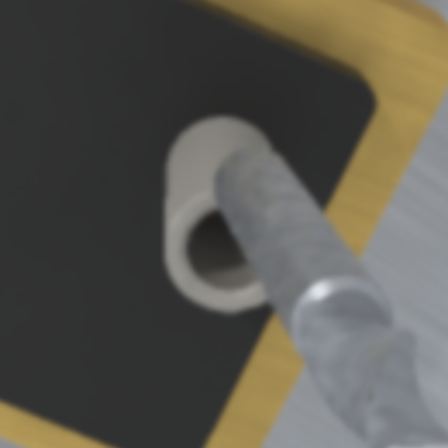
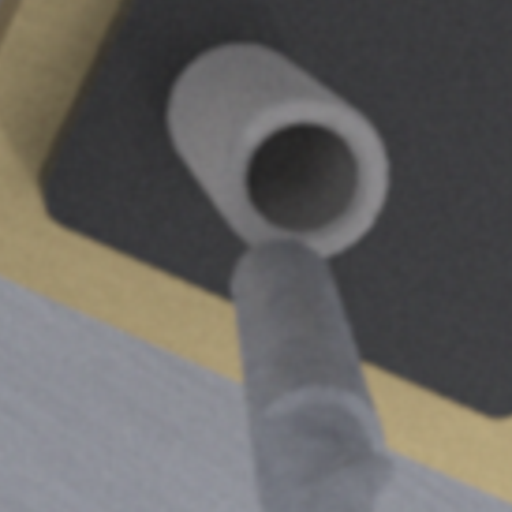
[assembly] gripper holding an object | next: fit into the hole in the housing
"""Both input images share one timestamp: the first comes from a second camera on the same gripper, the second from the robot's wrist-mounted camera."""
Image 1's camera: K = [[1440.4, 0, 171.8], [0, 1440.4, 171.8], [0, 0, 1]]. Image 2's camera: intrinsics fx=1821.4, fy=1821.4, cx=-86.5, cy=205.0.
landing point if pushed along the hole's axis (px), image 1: (249, 176)
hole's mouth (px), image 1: (230, 251)
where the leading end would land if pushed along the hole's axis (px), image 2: (276, 276)
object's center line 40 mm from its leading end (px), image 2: (324, 474)
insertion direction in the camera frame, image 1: [0.00, -0.27, 0.96]
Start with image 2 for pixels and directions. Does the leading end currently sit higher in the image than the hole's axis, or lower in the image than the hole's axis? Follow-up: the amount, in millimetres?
lower, 8 mm
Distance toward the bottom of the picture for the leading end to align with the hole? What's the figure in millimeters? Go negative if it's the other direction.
-8
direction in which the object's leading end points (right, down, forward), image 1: [-0.13, -0.27, 0.95]
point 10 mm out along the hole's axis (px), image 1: (234, 287)
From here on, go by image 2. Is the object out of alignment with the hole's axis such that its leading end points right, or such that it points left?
right
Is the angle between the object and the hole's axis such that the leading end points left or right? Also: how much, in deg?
right, 7.6°
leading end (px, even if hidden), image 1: (250, 182)
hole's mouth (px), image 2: (303, 179)
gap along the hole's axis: 2 mm
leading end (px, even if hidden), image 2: (281, 283)
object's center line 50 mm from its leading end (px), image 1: (397, 411)
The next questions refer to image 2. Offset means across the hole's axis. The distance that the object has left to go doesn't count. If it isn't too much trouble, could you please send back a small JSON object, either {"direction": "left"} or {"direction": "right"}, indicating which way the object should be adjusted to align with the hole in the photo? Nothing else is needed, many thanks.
{"direction": "right"}
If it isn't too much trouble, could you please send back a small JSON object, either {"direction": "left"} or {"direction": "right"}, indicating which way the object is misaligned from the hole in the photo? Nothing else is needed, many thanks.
{"direction": "left"}
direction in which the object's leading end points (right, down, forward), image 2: [0.14, -0.22, 0.97]
